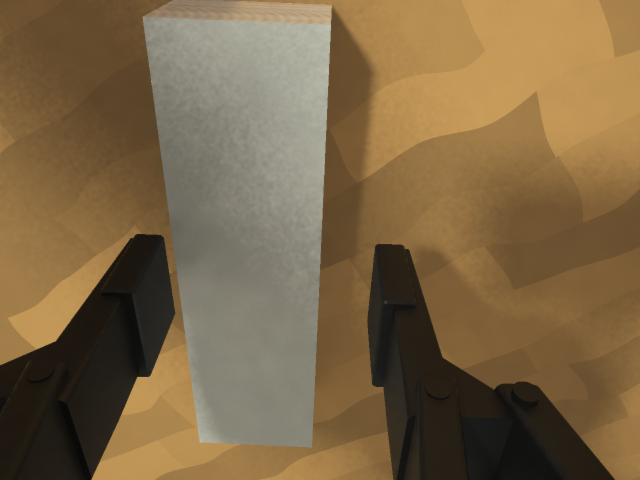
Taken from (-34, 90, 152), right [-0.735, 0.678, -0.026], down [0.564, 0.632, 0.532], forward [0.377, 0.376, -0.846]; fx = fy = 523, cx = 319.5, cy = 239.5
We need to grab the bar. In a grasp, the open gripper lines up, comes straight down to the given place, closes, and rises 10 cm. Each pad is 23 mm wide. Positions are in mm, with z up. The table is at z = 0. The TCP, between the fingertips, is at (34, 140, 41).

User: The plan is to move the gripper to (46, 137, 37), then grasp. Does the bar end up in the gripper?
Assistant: No

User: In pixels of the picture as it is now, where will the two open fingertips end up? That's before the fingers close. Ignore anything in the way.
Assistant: (141, 286) and (332, 293)

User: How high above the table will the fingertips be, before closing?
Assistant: 37 mm
